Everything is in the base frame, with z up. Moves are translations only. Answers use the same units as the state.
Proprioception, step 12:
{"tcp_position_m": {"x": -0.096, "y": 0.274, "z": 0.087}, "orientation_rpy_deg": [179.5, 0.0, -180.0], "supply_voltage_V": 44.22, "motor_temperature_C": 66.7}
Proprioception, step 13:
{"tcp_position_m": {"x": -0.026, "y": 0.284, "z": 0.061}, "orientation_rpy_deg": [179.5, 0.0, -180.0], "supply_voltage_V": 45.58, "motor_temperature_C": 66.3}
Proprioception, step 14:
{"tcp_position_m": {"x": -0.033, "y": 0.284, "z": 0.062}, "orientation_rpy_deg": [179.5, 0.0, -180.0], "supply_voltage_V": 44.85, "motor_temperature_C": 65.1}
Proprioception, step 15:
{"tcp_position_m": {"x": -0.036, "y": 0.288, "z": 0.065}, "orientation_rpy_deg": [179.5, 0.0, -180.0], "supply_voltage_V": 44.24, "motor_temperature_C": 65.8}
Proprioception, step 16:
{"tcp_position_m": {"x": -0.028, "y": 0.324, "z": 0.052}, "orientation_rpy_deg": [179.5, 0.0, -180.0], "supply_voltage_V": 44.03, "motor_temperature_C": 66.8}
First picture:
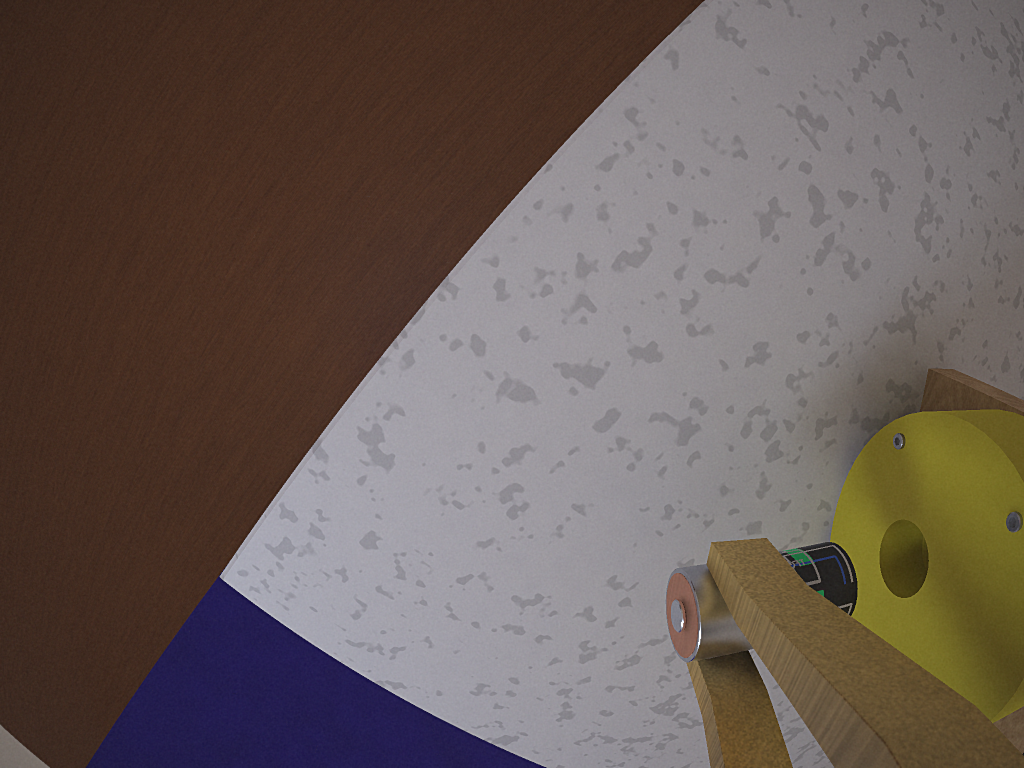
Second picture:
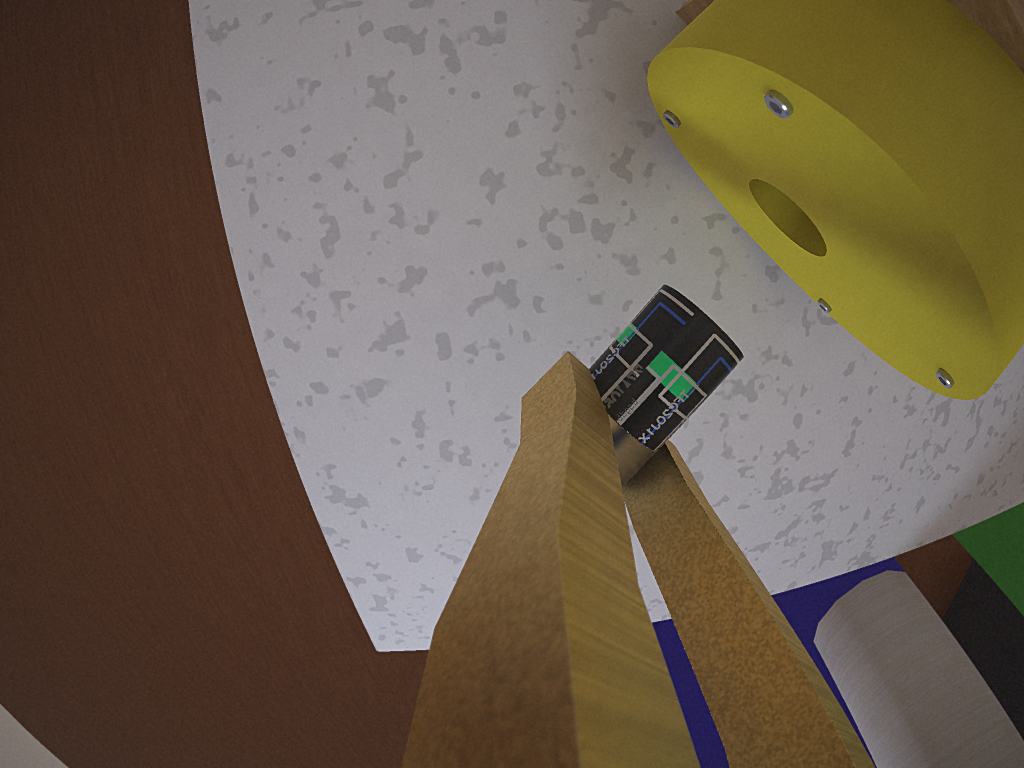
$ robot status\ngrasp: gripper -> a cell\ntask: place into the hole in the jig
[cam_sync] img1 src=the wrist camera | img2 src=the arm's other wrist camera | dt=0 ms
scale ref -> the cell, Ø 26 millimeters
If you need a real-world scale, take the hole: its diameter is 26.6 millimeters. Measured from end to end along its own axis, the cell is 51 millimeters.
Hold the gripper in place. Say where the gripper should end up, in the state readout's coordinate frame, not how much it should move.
{"x": -0.028, "y": 0.324, "z": 0.052}
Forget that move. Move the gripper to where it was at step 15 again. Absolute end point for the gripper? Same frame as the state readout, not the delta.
{"x": -0.036, "y": 0.288, "z": 0.065}
